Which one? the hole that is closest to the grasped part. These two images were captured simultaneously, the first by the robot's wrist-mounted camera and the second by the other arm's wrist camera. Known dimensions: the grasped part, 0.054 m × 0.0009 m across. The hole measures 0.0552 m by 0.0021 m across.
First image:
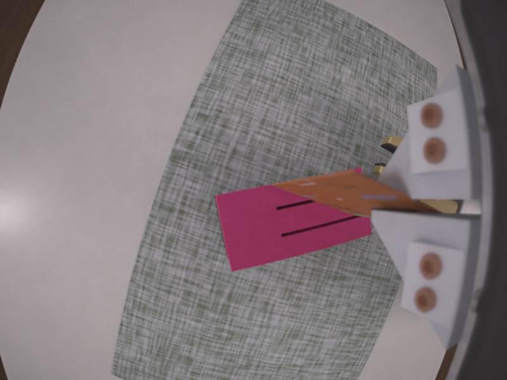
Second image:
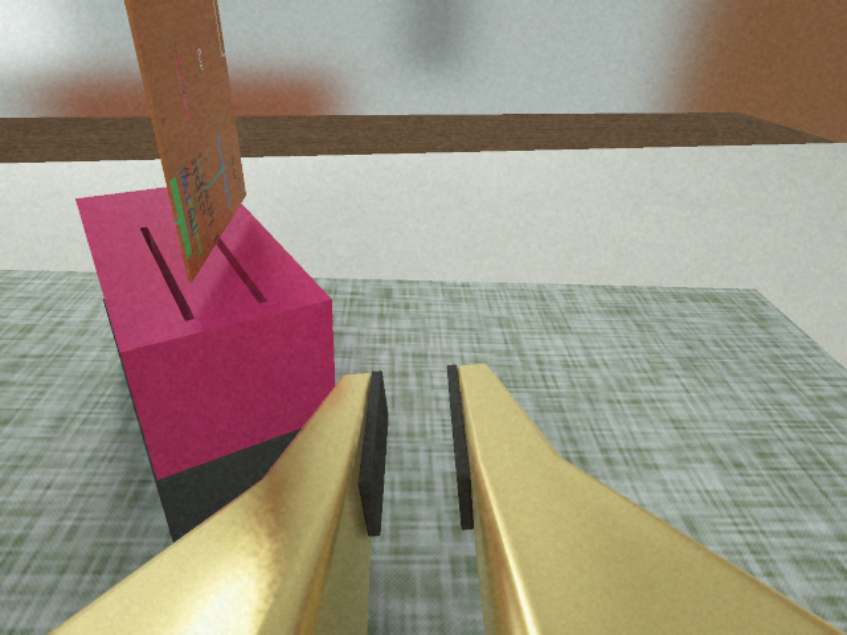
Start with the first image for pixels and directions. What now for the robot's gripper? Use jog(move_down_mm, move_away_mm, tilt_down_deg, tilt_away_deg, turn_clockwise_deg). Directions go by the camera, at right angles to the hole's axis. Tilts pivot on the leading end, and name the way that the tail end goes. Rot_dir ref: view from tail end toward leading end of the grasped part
jog(-0.5, 5.3, -2, 0, -30)

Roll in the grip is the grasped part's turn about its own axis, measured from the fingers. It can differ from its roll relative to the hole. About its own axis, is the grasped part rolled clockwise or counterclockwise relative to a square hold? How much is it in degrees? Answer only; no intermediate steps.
17 degrees clockwise
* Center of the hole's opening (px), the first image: [320, 199]
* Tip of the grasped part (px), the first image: [314, 200]
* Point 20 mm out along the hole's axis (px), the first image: [334, 198]
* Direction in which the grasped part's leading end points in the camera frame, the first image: [-0.16, 0.02, 0.99]
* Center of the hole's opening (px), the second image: [228, 254]
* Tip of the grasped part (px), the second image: [222, 232]
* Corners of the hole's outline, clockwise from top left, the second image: [198, 219], [205, 218], [267, 300], [258, 302]
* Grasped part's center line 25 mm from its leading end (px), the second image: [204, 135]
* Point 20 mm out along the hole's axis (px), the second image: [217, 179]
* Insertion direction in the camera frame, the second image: [-0.05, 0.85, 0.53]
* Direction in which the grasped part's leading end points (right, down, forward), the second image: [-0.02, 0.84, 0.54]
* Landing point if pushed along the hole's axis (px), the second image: [224, 246]
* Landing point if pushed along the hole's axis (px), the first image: [311, 200]
